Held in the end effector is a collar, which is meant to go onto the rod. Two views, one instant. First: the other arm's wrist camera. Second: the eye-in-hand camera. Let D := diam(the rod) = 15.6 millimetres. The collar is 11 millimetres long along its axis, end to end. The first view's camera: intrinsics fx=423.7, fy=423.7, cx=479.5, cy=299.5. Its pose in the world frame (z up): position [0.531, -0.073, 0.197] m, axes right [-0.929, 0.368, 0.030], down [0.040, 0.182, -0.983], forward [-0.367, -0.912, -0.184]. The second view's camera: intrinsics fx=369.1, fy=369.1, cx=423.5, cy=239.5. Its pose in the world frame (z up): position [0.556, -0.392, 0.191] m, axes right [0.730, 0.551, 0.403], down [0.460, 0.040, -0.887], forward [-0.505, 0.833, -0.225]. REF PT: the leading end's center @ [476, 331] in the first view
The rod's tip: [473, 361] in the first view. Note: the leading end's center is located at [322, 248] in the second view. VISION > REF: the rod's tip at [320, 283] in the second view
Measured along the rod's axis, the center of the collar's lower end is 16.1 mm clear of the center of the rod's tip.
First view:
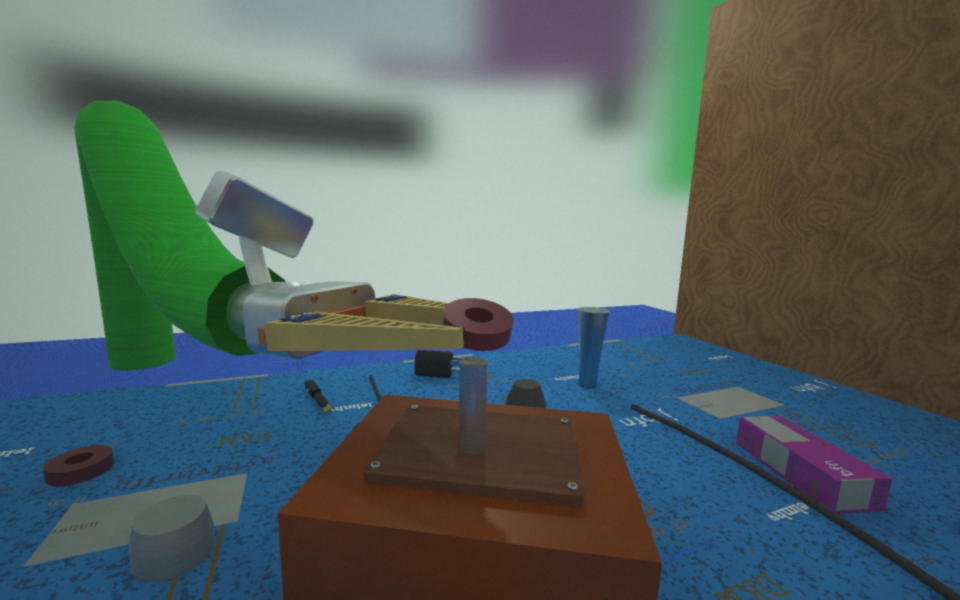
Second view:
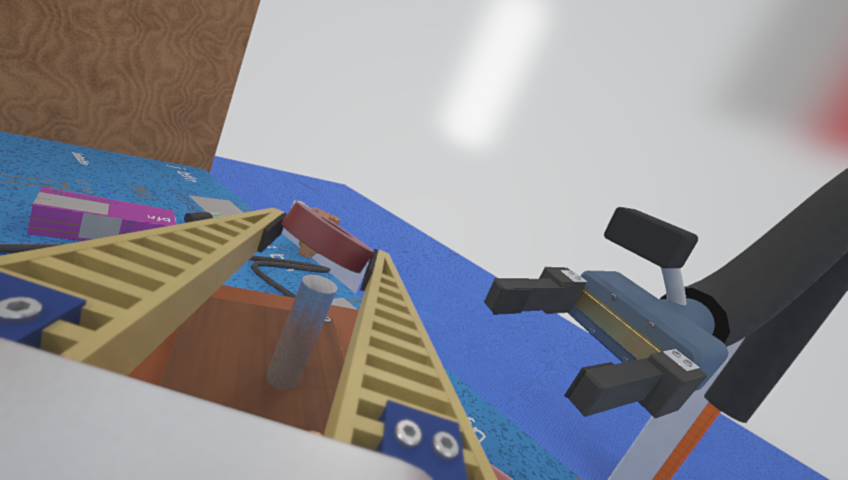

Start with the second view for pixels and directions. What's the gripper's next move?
Tilt the collar's tail end 13° to the left and 13° nearer to the camera, pivoting on its leading end. Shift the collar 4.6 mm to the right and 1.1 mm further from the camera. Then guide it straight on.
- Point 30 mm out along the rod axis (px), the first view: [475, 308]
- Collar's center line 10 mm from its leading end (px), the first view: [478, 315]
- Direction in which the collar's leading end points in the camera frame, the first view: [-0.14, 0.88, 0.46]
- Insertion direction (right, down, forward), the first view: [-0.03, 0.98, 0.18]
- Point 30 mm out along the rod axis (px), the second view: [344, 222]
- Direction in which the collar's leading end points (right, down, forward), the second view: [-0.56, 0.83, -0.05]
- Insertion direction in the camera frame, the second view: [-0.40, 0.89, 0.22]
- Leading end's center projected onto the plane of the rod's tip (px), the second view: [309, 281]
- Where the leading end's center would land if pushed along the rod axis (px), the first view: [475, 359]
